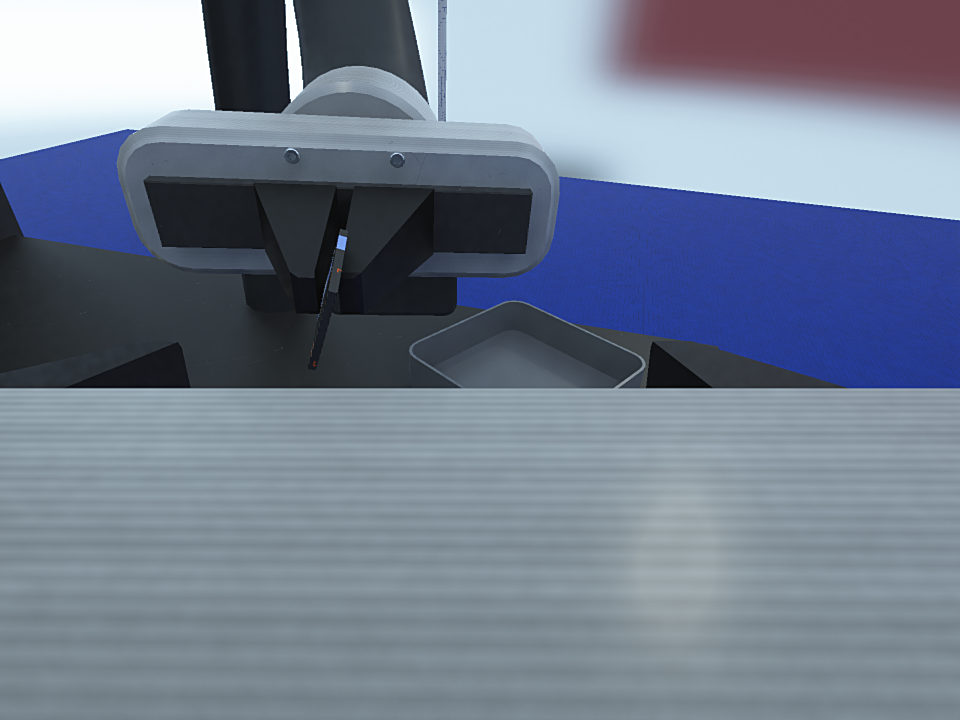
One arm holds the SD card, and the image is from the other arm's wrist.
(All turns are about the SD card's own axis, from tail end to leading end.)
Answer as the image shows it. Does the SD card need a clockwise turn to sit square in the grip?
No
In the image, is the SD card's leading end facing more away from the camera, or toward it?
Toward
